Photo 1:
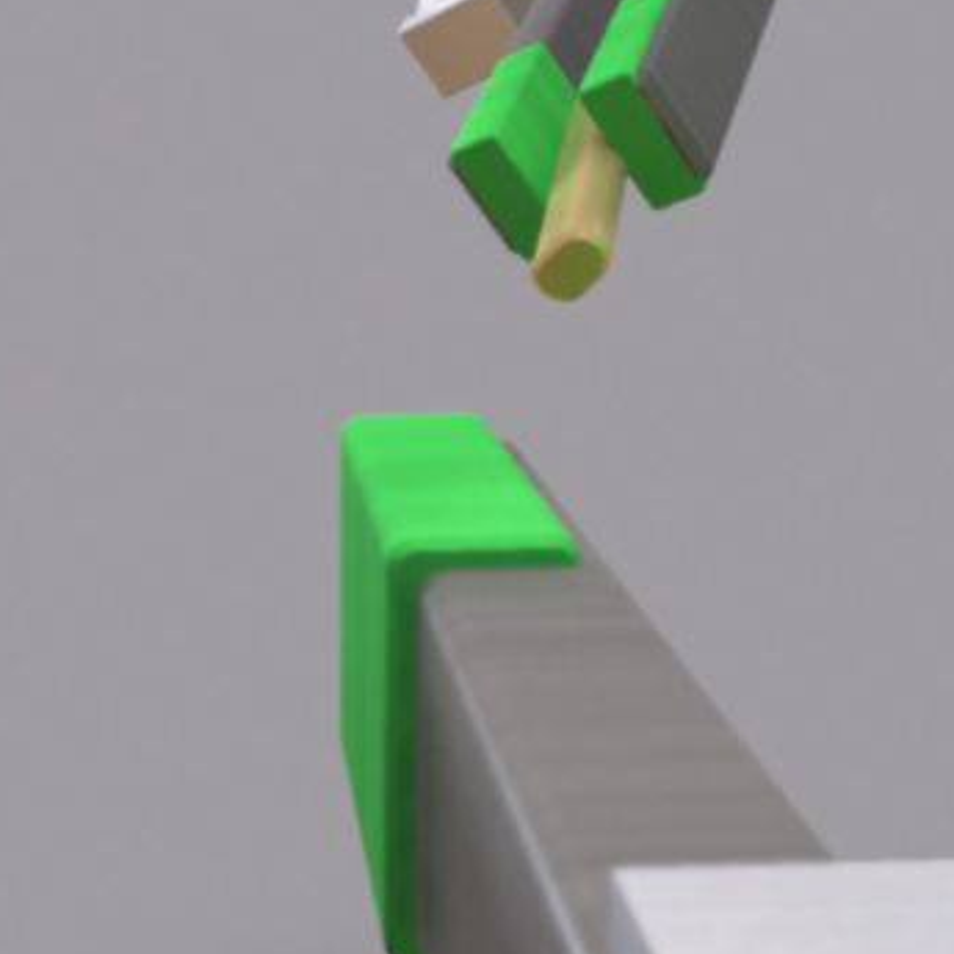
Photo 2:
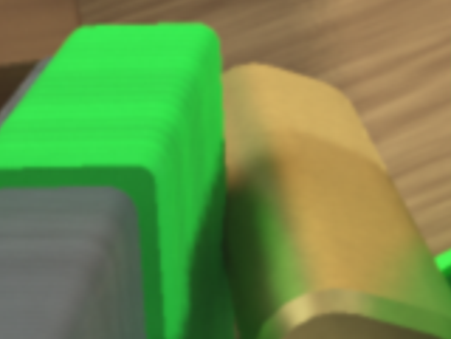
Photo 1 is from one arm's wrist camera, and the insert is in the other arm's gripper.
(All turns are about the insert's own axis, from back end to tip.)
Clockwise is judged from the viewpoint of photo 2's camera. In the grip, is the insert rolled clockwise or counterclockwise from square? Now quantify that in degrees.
21 degrees clockwise
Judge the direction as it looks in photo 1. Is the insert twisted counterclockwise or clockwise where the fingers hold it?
counterclockwise
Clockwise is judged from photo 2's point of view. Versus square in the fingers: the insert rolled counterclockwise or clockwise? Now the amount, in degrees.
21 degrees clockwise
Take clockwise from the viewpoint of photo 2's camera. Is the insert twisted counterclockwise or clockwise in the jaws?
clockwise
